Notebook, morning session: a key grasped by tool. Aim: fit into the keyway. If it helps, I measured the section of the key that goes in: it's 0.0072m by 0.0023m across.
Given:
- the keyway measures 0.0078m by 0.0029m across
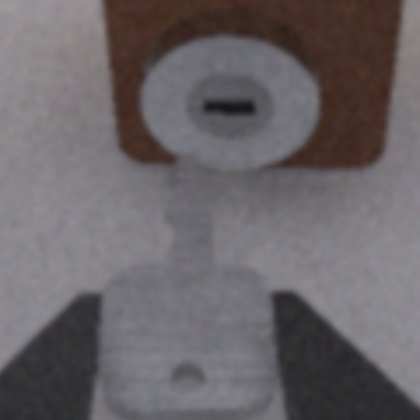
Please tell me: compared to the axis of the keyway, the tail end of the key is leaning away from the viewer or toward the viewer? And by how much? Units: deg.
away, 1.5°
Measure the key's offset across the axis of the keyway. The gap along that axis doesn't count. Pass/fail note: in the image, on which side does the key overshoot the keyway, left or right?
Left
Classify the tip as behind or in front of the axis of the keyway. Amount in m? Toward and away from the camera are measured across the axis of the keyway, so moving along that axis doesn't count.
behind, 0.0025 m
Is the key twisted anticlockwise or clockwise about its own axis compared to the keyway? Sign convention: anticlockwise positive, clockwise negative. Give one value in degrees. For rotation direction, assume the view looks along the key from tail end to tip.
-1.6
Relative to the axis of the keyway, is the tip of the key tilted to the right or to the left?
left
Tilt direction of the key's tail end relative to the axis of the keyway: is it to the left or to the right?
right
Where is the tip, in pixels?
x=185, y=159
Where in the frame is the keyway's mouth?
x=229, y=107
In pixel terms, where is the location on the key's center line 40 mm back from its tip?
x=188, y=408
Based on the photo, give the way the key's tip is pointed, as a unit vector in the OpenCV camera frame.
[-0.02, -0.70, 0.71]
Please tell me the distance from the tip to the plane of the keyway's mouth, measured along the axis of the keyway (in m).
0.0093 m
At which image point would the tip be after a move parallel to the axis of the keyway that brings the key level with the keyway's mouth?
x=189, y=116
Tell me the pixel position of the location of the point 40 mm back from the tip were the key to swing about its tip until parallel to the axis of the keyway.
x=160, y=402
